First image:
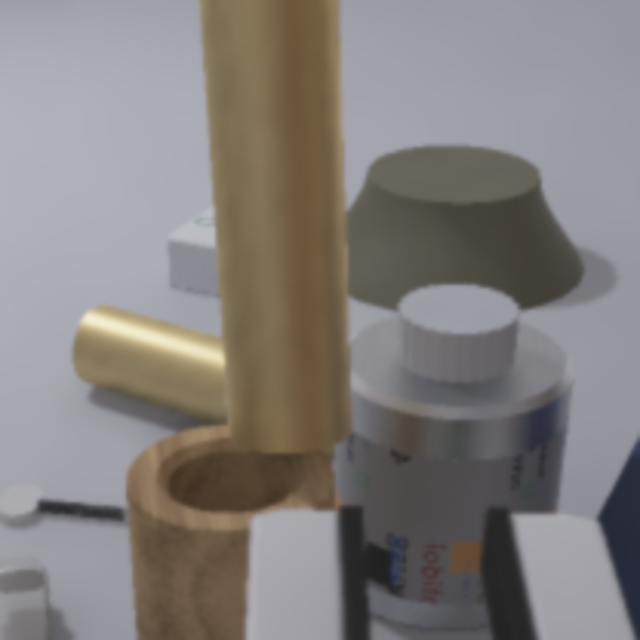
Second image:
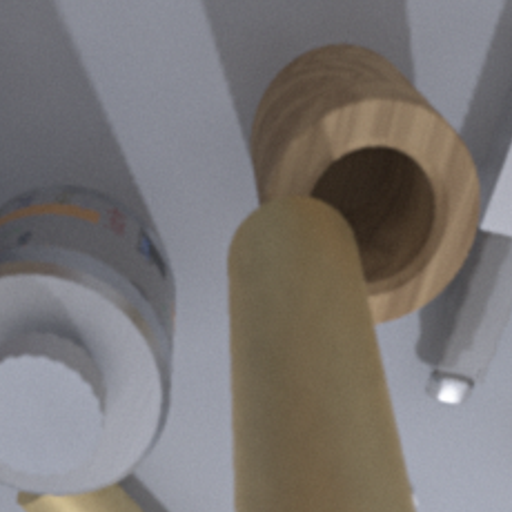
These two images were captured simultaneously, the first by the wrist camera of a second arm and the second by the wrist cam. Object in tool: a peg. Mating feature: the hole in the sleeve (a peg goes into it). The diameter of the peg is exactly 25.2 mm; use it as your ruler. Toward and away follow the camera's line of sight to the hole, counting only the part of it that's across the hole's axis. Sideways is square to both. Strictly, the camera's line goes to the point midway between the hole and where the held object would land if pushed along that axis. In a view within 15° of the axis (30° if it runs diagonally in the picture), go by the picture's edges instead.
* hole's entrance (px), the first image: (230, 474)
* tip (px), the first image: (290, 431)
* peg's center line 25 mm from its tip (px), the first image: (284, 312)
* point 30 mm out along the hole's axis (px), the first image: (227, 336)
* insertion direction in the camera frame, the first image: [0.01, 0.83, 0.56]
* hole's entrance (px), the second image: (371, 220)
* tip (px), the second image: (292, 261)
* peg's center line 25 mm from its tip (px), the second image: (300, 330)
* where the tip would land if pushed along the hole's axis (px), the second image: (290, 256)
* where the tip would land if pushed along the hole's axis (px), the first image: (290, 445)

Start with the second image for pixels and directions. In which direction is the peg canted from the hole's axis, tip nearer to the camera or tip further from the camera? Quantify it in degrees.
8° nearer

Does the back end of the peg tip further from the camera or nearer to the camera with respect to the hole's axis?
further

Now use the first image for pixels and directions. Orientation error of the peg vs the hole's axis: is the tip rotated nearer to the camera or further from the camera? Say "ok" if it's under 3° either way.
nearer

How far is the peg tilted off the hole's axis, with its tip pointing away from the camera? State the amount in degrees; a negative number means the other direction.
-8
